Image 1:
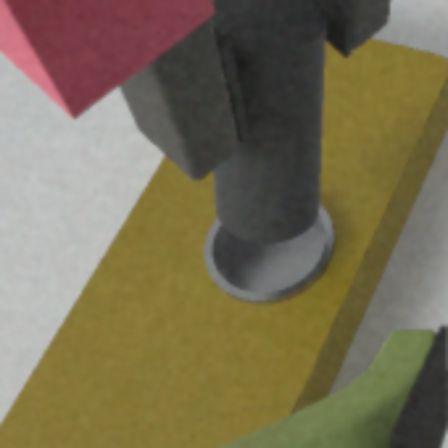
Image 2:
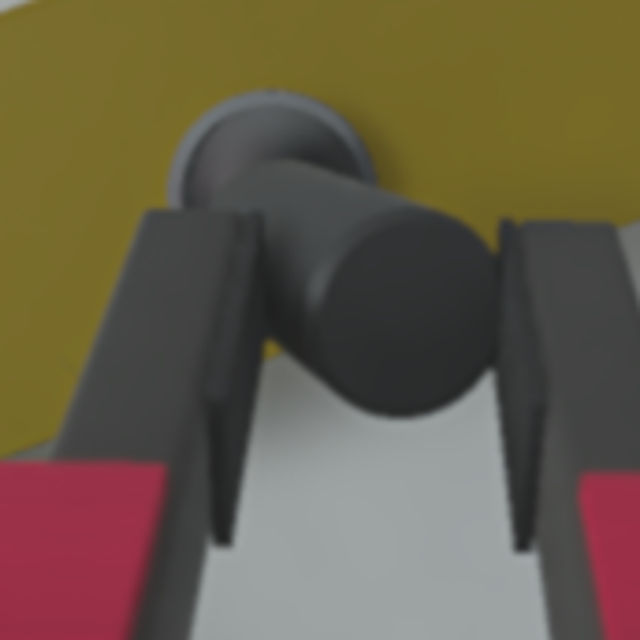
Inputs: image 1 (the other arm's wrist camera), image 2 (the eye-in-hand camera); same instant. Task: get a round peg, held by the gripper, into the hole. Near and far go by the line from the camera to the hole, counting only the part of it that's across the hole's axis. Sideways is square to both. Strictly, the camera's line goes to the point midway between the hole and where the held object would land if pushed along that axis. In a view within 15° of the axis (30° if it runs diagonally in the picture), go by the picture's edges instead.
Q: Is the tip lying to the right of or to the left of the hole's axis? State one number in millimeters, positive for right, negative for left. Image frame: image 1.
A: +2.6
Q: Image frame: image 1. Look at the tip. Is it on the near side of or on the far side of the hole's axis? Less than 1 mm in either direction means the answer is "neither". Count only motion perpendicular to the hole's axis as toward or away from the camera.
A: Near side
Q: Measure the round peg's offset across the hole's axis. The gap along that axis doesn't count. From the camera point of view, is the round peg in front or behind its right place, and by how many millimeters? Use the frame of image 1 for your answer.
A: In front, 2.6 mm
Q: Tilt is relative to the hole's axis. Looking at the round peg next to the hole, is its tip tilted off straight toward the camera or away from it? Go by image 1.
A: Its tip is tilted off toward the camera.
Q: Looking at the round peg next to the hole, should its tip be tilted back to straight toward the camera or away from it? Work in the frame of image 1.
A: Its tip should be tilted back away from the camera.
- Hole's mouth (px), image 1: x=269, y=242
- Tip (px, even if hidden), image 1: x=268, y=210
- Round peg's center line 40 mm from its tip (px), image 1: x=265, y=28
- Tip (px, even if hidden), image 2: x=279, y=242
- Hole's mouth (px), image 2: x=273, y=197
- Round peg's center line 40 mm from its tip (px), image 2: x=399, y=310
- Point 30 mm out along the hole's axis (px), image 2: x=250, y=231
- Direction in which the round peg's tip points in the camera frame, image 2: [-0.36, -0.24, 0.90]
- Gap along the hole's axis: 13.6 mm
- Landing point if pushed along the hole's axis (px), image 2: x=287, y=226
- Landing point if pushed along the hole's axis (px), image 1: x=287, y=245
